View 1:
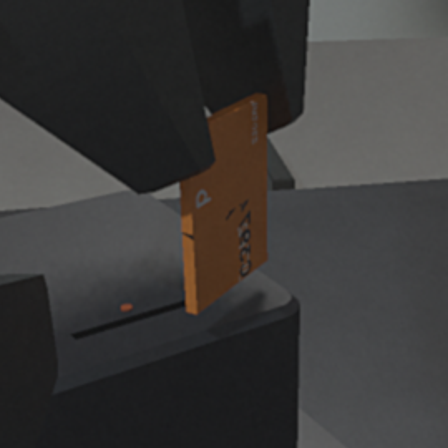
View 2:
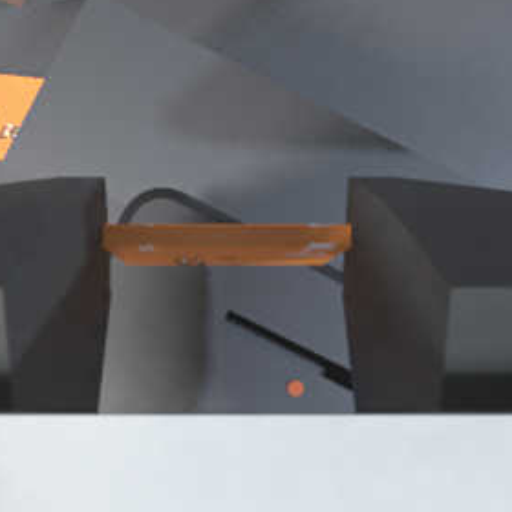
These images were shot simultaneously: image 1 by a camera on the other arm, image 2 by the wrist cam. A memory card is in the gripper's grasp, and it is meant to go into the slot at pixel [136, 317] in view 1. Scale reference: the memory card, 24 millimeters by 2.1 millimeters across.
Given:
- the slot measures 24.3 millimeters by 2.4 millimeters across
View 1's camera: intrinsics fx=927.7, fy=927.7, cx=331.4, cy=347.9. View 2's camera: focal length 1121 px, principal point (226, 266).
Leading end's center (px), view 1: (229, 285)
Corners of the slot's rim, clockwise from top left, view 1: (69, 334), (192, 297), (199, 302), (75, 340)
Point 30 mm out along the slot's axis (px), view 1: (122, 158)
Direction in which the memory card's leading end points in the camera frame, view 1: [-0.03, 0.85, 0.53]
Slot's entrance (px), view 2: (309, 360)
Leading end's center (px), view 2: (225, 256)
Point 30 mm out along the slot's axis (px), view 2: (333, 367)
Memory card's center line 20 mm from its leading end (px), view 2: (226, 244)
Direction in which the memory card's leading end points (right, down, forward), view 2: [-0.01, 0.06, 1.00]
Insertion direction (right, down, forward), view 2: [-0.01, 0.06, 1.00]
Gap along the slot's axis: 5.1 mm
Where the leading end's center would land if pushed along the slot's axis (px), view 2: (224, 259)
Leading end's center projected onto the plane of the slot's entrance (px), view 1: (230, 309)
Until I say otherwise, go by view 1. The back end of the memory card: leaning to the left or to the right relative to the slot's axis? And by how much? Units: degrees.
0.0°
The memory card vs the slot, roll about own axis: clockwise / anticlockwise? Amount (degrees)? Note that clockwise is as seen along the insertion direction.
26.7° anticlockwise
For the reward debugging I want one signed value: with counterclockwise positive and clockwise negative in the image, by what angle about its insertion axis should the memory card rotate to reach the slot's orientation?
-26.7°
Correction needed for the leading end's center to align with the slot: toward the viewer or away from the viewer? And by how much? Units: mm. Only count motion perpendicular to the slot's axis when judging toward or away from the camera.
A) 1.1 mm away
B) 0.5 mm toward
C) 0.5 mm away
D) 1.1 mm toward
D
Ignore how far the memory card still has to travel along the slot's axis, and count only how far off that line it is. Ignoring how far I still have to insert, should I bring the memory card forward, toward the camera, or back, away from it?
I should bring it forward.
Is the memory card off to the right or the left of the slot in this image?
The right
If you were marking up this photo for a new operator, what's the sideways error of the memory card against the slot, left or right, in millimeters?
Right, 16.8 mm
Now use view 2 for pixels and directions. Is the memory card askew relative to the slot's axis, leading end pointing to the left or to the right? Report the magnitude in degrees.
0.0°
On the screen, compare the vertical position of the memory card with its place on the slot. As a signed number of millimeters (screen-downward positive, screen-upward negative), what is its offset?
-13.0 mm
